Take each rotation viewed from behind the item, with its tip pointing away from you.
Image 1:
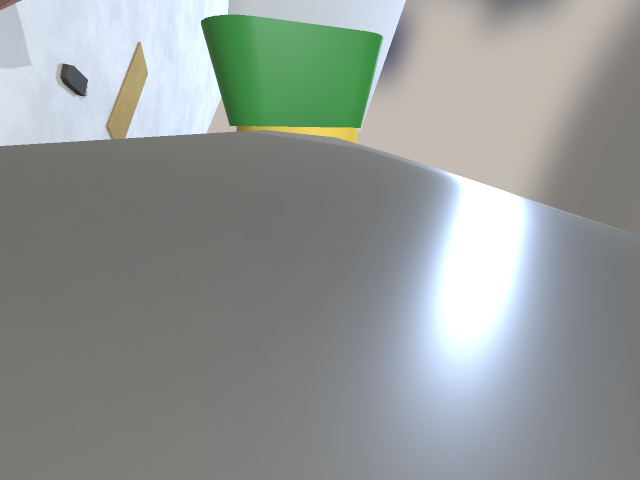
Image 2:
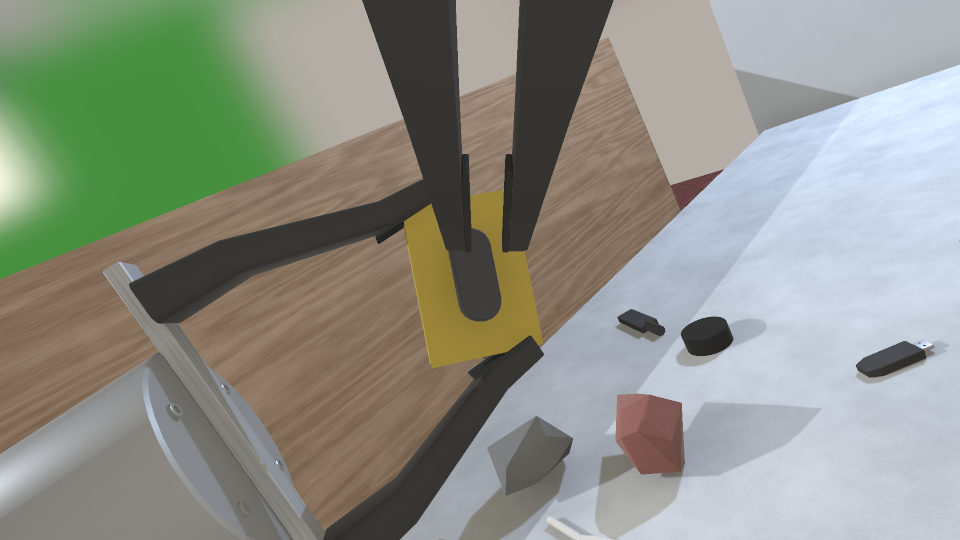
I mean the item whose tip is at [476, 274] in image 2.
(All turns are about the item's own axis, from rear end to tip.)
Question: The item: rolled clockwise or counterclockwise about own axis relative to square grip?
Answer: counterclockwise

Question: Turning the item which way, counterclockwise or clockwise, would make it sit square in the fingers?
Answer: clockwise
